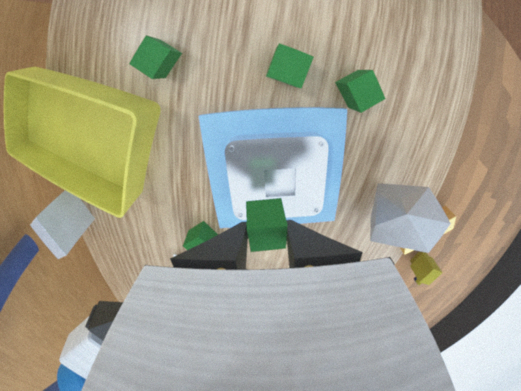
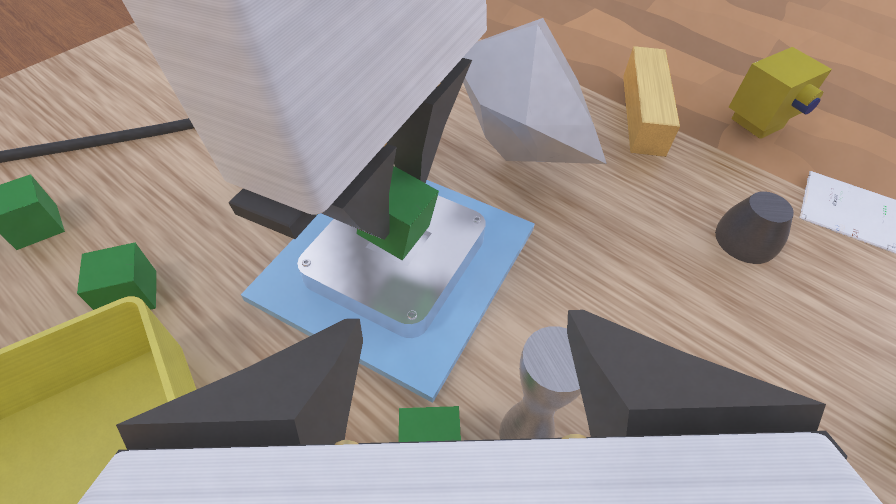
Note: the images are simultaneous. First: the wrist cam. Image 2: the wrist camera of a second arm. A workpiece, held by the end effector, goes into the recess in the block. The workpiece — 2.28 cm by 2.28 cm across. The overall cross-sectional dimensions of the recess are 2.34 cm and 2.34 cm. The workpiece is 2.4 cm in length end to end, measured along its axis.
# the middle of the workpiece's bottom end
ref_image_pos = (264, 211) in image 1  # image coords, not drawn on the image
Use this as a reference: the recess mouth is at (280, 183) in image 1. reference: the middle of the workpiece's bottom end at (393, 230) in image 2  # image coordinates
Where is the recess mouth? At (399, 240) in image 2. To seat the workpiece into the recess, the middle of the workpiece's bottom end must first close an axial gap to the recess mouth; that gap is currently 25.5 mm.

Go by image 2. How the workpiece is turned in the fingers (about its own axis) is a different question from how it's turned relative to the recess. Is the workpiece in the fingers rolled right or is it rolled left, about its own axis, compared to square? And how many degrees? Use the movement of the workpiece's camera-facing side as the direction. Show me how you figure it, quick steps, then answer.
Across its leading end, its midline runs from (371, 217) to (416, 243)
Square in the fingers, that would run from (371, 217) to (416, 242)
So it's rolled about 1° left
Answer: Left, 1°

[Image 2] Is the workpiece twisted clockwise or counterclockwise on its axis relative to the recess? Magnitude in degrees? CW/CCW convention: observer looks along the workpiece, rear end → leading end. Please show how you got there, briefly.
Across its leading end, its midline runs from (371, 217) to (416, 243)
Matched to the recess, that would run from (371, 217) to (416, 243)
So it's rolled about 0°
Answer: 0°

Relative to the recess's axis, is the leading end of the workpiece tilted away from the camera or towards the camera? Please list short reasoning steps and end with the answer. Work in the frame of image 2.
Leading end at (393, 230)
20 mm back along its center line: (399, 200)
If it were straight, that would be at (390, 198)
The difference has a component of 2.0 px towards the camera
At about 1.82 px/mm, that's 2.0 / 1.82 = 1.1 mm
Its rear end leans asin(1.1 / 20) = 3° that way, so its leading end points away from the camera
Answer: Away

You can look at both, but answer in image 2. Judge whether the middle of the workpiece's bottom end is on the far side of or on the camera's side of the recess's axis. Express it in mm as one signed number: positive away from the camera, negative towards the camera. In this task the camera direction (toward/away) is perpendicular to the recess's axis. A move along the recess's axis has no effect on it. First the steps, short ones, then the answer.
Image 2: leading end at (393, 230), recess at (399, 240)
Image 1: leading end at (264, 211), recess at (280, 183)
Let g be the gap along the axis, d the offset away from image 2's camera, and s the offset to the right in image 2
s ≈ -2.1 mm
In image 2 it looks 4.4 mm out along the axis: 0.63 g + 0.78 d + 0.01 s = 4.4
In image 1 it looks 16.5 mm out along the axis: 0.48 g - 0.4 d + 0.78 s = 16.5
Solving: g = 25.4 mm, d = -14.9 mm
Answer: -14.9

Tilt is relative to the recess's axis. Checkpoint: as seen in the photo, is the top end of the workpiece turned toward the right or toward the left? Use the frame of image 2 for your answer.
right
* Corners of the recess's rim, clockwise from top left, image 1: (264, 170), (295, 168), (295, 195), (265, 197)
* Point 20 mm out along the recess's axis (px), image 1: (283, 197)
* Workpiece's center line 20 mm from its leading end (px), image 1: (267, 235)
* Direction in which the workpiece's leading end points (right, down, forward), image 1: [-0.08, -0.66, 0.75]
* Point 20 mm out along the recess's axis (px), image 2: (396, 212)
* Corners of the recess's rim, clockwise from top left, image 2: (391, 215), (431, 233), (407, 266), (365, 247)
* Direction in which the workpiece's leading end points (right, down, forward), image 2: [-0.20, 0.57, 0.80]
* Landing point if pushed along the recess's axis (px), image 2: (397, 265)
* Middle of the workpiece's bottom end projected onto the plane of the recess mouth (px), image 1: (263, 192)
